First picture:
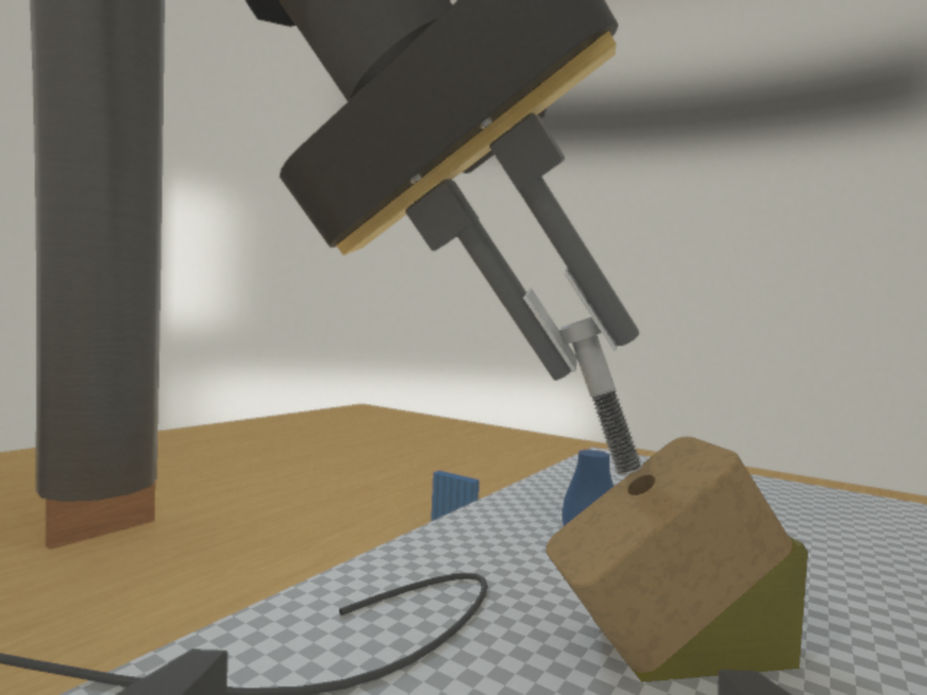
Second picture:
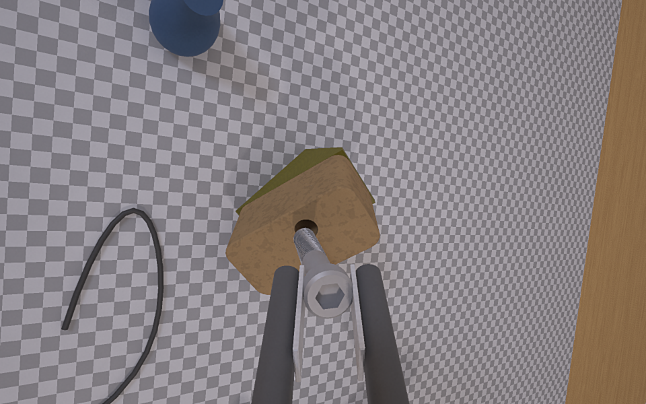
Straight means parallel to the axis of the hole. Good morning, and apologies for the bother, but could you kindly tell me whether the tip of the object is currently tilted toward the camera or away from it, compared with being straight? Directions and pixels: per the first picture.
Toward

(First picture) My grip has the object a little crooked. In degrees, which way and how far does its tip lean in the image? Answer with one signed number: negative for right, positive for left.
15°

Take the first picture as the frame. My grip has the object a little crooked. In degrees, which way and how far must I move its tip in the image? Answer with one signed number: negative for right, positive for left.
-15°
